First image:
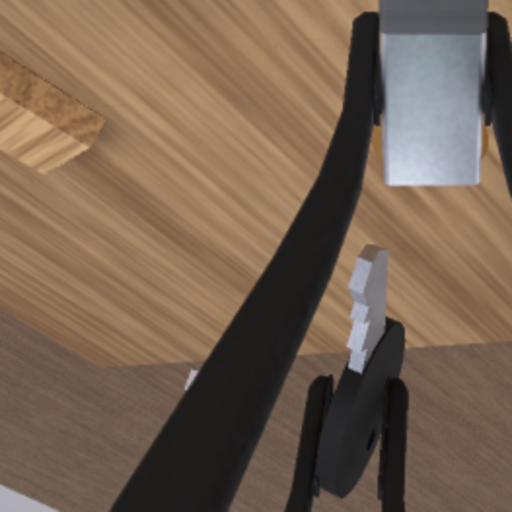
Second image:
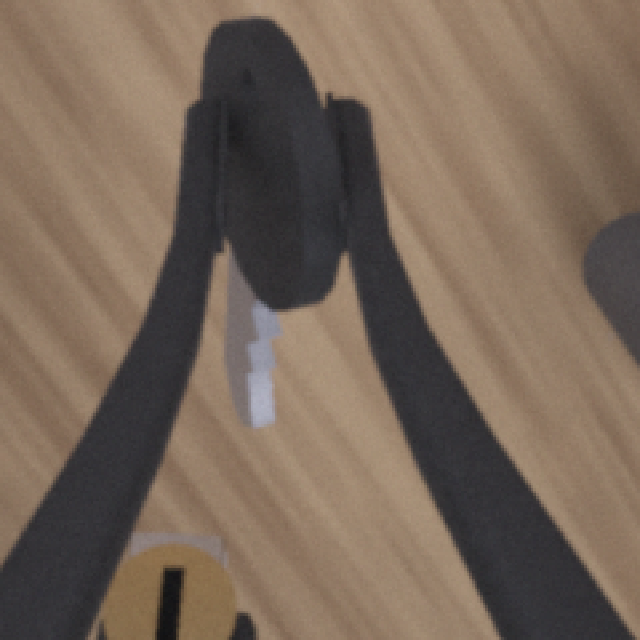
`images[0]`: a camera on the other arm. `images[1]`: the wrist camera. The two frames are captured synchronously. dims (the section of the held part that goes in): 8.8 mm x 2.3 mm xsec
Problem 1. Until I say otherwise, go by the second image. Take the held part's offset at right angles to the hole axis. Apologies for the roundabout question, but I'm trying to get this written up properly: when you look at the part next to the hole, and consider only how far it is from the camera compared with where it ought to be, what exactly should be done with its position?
Move it closer to the camera
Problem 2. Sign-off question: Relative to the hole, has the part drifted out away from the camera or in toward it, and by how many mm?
Out away from the camera, 4 mm
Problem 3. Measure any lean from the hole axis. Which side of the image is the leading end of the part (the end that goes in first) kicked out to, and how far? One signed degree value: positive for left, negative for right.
3°
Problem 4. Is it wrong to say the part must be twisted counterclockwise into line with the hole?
Yes
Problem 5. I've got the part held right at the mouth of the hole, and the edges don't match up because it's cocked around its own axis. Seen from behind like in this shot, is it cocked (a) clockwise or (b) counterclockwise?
b
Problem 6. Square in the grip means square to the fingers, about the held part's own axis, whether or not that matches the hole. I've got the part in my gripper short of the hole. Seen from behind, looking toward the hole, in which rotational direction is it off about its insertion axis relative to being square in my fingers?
Counter-clockwise
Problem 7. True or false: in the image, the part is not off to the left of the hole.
True
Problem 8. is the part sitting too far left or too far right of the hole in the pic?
too far right
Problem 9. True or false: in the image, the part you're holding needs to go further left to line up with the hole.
True
